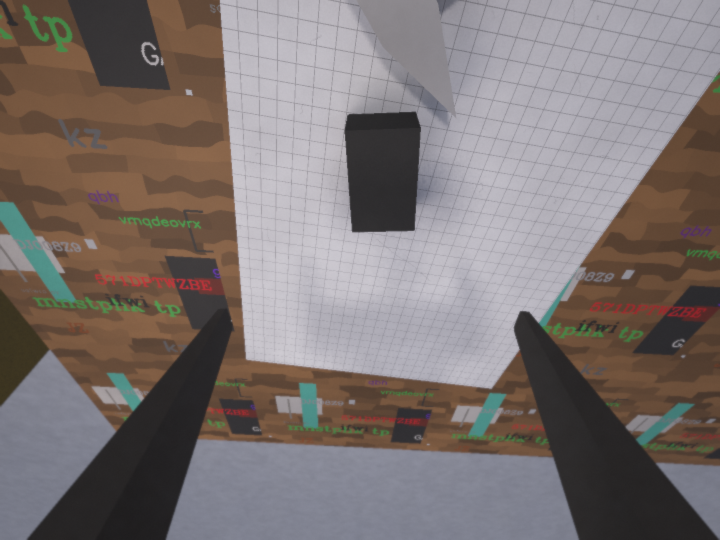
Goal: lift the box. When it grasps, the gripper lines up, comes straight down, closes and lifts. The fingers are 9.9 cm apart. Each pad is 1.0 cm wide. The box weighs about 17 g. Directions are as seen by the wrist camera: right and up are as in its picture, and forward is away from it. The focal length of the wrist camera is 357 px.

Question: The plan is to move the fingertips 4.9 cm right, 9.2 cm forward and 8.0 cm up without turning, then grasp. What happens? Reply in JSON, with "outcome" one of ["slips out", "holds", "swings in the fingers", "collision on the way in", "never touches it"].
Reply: {"outcome": "collision on the way in"}

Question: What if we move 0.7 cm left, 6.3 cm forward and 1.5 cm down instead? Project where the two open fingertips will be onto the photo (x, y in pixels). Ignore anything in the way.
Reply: (259, 330) and (449, 332)

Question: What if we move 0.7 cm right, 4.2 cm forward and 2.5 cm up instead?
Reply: (278, 252) and (492, 252)

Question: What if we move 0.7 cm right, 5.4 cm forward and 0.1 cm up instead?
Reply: (283, 299) and (482, 300)

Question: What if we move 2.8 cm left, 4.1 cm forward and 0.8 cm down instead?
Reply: (201, 321) and (415, 323)
